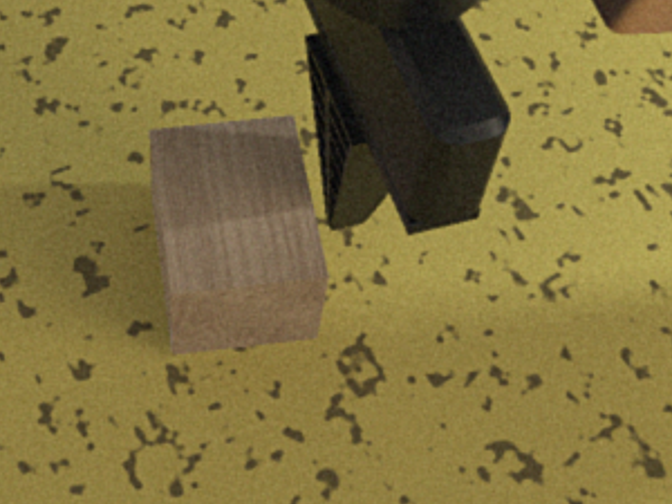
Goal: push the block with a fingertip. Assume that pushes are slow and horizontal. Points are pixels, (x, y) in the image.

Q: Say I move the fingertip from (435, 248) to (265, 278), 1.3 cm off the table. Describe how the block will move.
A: It slides, and turns clockwise by about 15° (seen from above).
